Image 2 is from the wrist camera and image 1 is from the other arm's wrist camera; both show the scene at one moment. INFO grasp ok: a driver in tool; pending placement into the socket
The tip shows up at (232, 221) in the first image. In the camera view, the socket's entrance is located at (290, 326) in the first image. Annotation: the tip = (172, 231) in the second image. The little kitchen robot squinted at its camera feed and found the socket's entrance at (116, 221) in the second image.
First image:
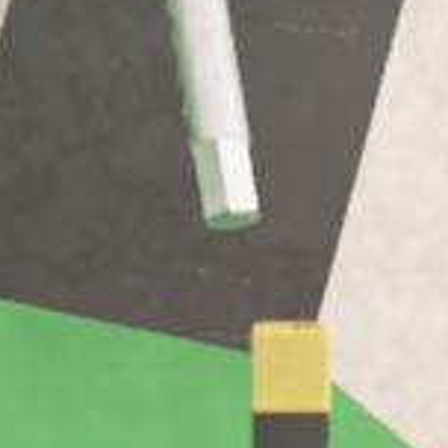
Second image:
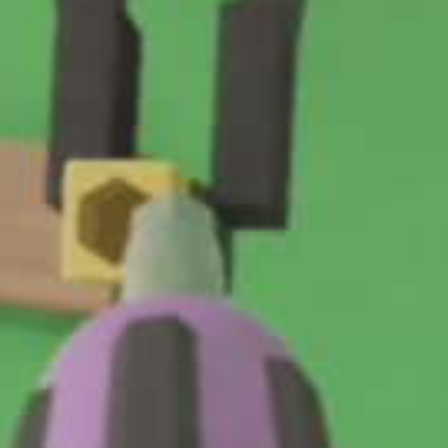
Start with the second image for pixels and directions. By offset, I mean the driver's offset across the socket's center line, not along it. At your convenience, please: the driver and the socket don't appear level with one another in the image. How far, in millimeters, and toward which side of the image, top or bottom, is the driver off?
Toward the bottom, 1.7 mm
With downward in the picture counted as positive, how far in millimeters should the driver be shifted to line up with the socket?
-1.7 mm
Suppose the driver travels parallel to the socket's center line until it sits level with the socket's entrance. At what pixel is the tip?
(197, 240)
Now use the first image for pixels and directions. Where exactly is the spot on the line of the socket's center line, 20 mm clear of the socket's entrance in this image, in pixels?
(290, 168)
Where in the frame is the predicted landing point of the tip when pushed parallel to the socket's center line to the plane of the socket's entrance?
(234, 325)
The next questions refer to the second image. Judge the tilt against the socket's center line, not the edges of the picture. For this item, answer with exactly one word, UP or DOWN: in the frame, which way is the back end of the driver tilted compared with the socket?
DOWN
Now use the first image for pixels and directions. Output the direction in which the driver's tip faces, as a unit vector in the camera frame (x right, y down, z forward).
[0.17, 0.98, -0.11]
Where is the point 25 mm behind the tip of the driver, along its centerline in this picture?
(202, 38)
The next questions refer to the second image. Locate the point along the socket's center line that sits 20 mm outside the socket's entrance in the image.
(68, 205)
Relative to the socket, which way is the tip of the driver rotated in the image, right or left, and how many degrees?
Left, 9 degrees
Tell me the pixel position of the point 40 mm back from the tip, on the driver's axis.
(174, 390)
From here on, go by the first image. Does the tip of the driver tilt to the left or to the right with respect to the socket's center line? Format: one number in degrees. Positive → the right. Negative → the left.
9
